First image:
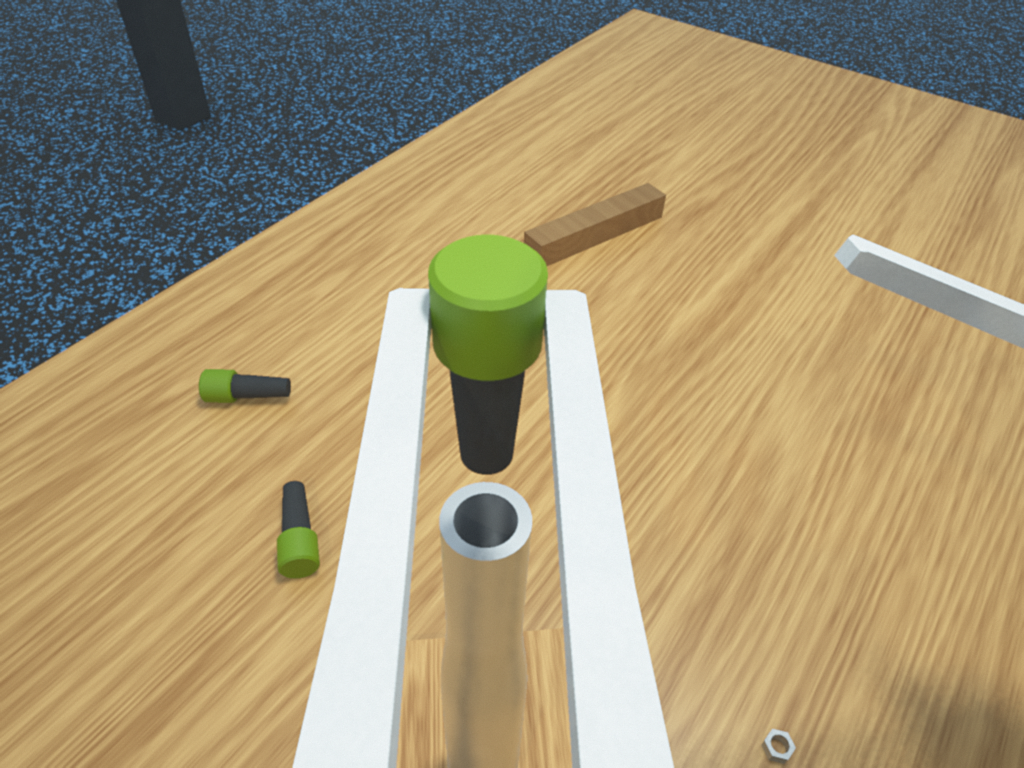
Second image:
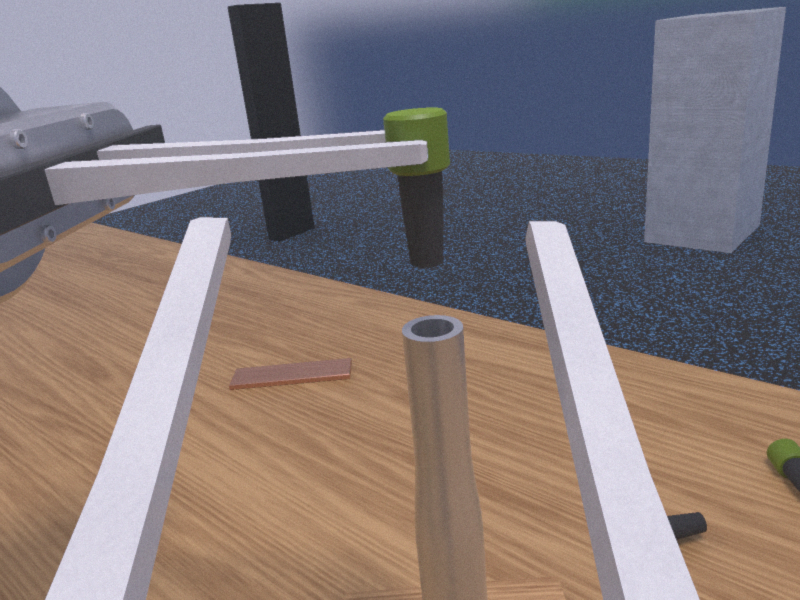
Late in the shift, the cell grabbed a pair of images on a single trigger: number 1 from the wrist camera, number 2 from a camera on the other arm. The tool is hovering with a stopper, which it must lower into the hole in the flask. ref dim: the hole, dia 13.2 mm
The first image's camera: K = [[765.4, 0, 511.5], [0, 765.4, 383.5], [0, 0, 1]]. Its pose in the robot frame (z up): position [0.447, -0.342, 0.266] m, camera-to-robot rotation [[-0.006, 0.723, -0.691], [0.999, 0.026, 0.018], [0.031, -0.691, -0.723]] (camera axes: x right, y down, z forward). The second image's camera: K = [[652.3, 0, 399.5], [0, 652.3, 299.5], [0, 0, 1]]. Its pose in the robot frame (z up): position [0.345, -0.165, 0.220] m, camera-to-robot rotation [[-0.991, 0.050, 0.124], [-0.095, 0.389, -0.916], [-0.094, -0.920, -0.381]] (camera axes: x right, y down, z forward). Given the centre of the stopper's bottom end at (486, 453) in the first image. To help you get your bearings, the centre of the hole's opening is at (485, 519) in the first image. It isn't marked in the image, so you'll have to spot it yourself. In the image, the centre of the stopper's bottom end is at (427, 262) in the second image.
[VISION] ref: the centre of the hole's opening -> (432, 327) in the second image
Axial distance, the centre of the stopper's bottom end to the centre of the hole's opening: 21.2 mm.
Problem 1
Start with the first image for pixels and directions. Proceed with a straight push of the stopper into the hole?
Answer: Yes. It's lined up and straight, so push it straight in.
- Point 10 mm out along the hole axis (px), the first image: (486, 490)
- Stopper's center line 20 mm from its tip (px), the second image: (421, 194)
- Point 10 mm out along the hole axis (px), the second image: (429, 297)
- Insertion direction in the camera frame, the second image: [0.09, 0.92, 0.38]
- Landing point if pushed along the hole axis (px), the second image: (432, 327)
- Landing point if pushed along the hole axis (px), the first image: (485, 519)
